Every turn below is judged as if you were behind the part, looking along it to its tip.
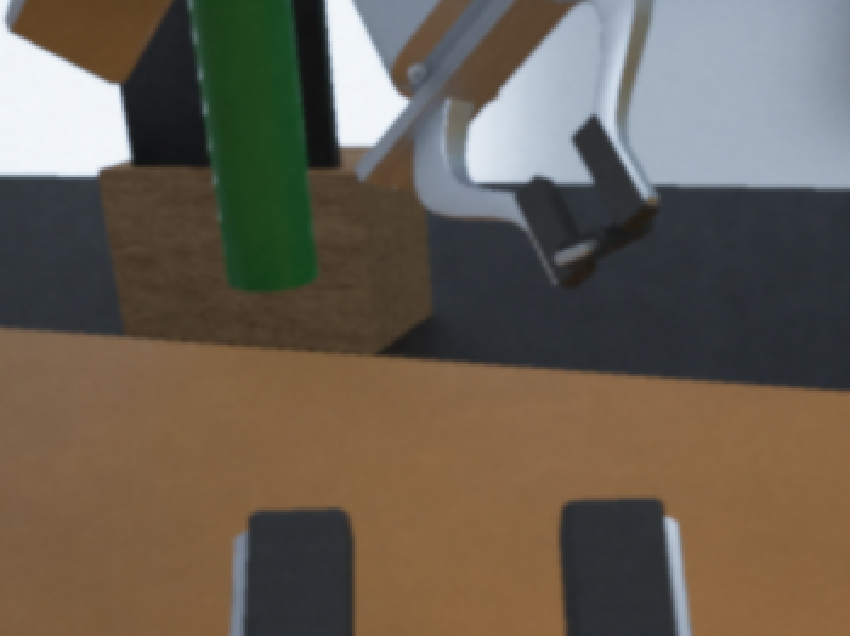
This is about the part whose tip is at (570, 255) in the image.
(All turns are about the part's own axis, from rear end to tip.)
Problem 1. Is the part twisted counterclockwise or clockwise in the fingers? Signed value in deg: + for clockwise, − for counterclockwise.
-20
